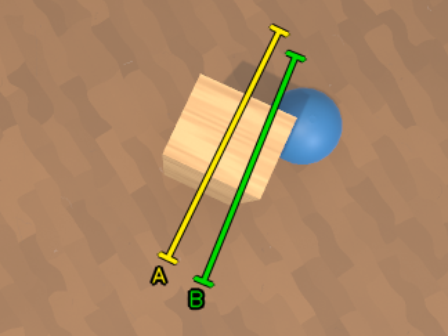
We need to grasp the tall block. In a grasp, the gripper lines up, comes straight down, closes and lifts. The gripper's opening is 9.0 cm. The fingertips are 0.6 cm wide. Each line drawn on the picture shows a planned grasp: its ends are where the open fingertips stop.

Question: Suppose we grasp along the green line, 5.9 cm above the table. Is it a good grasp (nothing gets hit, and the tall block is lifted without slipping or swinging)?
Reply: Yes
